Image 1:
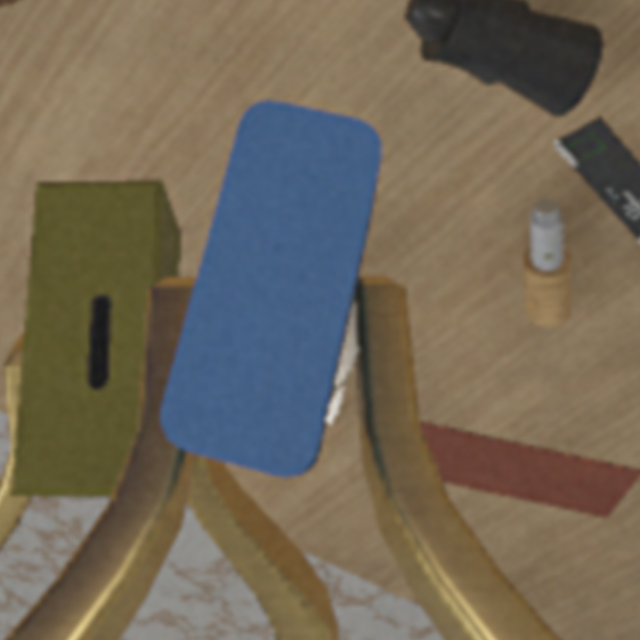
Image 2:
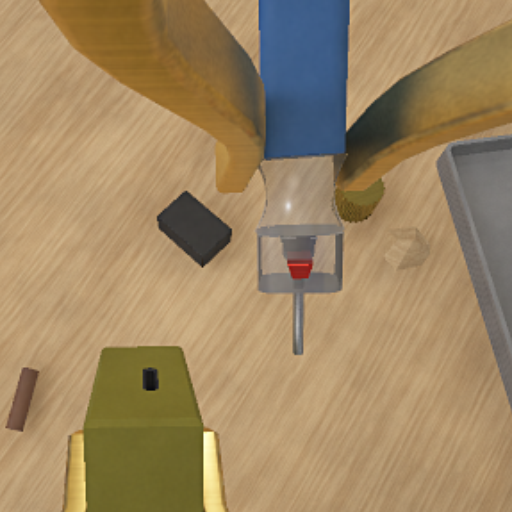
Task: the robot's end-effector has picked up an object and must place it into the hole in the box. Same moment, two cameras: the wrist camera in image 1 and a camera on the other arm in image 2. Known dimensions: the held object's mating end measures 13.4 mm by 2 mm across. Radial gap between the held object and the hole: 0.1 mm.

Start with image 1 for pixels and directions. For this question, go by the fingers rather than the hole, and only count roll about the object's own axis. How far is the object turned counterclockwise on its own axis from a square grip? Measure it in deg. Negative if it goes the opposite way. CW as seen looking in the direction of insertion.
-15
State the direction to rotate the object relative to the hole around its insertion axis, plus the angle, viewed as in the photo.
counterclockwise, 15°
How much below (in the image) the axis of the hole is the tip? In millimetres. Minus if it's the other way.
3.0
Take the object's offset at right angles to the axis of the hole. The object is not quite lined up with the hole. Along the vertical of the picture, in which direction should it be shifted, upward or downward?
Upward
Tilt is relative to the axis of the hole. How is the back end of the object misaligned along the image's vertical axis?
Tilted down
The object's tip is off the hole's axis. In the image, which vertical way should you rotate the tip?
Down
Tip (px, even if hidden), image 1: [296, 353]
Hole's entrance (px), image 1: [99, 341]
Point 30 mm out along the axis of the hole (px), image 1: [63, 308]
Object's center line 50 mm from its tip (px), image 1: [282, 302]
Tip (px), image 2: [297, 345]
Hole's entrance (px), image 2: [150, 378]
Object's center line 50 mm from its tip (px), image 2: [300, 88]
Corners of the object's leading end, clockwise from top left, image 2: [292, 336], [301, 336], [303, 355], [293, 354]
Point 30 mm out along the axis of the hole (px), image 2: [148, 239]
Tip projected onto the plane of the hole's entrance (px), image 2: [295, 380]
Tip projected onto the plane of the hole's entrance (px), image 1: [296, 359]
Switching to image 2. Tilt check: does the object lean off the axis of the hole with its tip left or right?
Right
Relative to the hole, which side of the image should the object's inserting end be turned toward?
Left
